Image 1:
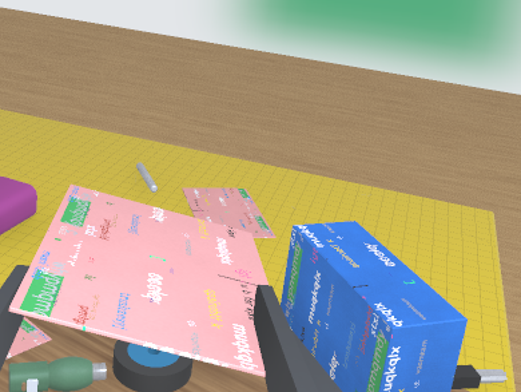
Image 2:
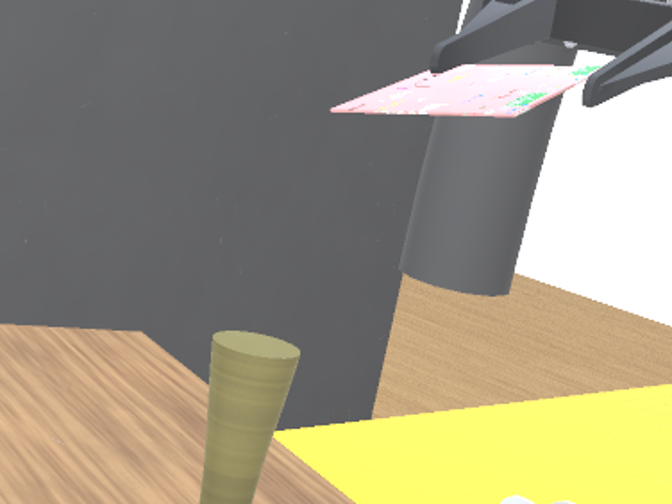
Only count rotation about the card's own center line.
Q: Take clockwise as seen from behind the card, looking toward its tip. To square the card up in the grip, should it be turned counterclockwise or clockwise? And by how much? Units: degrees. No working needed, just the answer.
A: counterclockwise, 10.7°
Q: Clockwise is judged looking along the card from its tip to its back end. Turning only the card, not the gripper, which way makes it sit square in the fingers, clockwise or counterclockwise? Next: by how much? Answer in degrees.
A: clockwise, 10.7°
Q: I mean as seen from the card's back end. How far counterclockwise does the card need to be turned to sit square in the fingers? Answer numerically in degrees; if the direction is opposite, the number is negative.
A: 10.7
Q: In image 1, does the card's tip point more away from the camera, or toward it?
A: away
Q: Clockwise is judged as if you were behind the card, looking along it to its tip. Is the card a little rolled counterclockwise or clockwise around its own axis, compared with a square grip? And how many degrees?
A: clockwise, 10.7°
